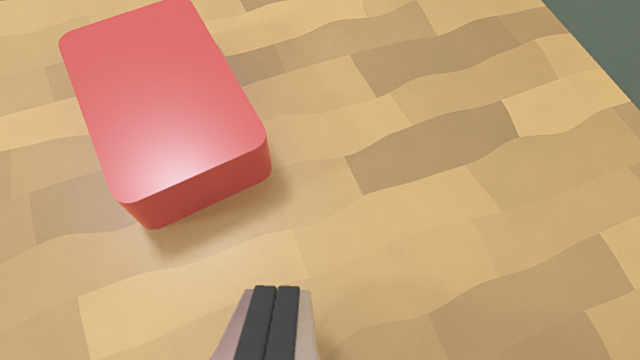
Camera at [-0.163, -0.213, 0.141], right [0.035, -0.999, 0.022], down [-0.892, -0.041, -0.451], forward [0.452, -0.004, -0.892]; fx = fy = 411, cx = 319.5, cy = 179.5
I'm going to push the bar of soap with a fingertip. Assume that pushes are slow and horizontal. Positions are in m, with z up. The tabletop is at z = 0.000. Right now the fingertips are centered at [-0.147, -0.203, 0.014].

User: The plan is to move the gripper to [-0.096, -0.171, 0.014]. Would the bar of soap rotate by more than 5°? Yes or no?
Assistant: No

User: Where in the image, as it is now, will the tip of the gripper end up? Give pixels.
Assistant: [199, 170]

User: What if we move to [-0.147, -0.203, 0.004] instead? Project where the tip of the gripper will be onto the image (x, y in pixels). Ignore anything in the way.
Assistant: [279, 330]

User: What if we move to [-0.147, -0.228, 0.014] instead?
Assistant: [365, 329]

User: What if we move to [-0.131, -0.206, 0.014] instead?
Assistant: [291, 271]

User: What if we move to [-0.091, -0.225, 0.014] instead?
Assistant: [354, 162]
